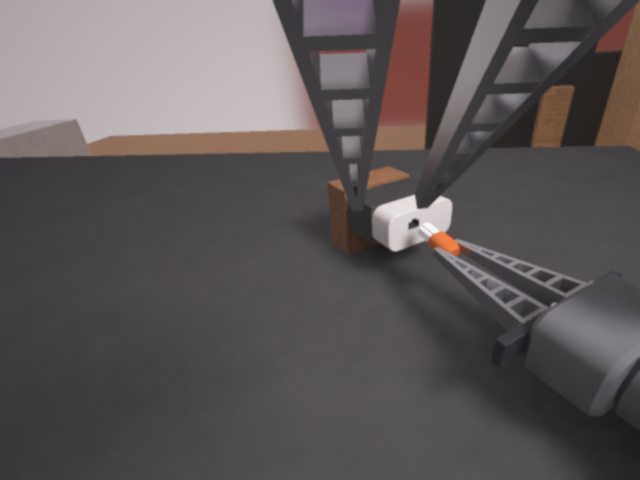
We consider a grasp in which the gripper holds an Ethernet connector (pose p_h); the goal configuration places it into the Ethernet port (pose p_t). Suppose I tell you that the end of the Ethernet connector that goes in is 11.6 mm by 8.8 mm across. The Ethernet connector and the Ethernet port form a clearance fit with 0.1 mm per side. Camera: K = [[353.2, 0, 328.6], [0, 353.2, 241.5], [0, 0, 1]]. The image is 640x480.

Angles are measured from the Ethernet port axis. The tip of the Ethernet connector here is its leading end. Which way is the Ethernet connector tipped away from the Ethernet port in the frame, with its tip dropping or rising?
rising

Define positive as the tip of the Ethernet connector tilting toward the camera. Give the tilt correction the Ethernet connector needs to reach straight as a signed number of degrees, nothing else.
-5

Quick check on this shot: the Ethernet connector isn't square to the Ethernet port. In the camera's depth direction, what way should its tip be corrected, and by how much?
Away from the camera, 5°

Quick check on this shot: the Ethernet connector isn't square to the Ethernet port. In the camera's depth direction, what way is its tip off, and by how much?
Toward the camera, 5°
